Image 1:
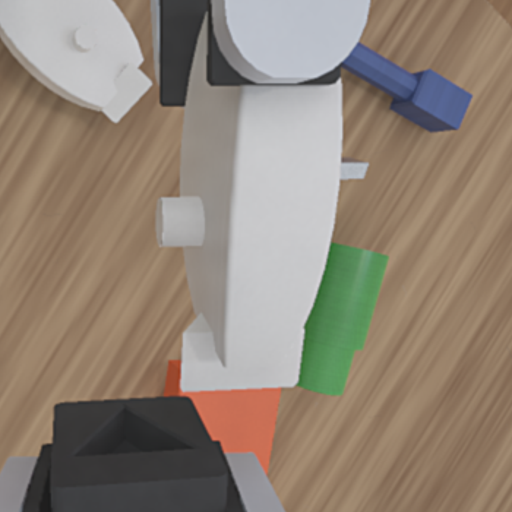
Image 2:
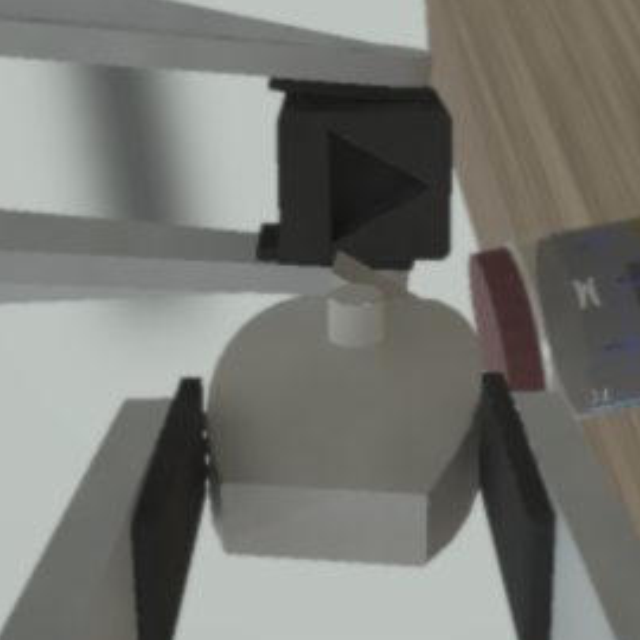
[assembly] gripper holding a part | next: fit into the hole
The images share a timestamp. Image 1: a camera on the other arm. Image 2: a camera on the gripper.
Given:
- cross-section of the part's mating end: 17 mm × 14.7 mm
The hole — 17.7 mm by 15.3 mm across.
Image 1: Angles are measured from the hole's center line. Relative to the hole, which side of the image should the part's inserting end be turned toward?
Right
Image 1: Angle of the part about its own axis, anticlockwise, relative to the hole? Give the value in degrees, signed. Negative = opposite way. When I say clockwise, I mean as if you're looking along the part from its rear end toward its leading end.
0
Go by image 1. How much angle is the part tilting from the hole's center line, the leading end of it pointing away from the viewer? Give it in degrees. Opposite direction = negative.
7
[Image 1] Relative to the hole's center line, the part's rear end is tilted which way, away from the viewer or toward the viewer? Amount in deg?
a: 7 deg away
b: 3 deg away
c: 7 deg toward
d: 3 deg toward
c
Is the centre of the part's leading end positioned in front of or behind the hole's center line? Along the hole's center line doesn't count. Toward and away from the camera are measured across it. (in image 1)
Behind
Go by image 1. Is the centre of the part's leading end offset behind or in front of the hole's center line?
Behind
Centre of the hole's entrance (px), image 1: (130, 434)
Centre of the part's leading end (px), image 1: (230, 373)
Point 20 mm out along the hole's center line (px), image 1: (128, 304)
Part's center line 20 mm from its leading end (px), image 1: (240, 244)
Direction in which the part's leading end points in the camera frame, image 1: [-0.01, 0.93, 0.36]
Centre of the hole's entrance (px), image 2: (364, 188)
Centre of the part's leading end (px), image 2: (373, 305)
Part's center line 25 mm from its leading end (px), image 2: (354, 388)
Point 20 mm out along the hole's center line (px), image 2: (369, 230)
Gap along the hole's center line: 8.5 mm
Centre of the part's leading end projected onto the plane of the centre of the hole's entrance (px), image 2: (371, 283)
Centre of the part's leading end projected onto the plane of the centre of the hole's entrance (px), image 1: (228, 425)
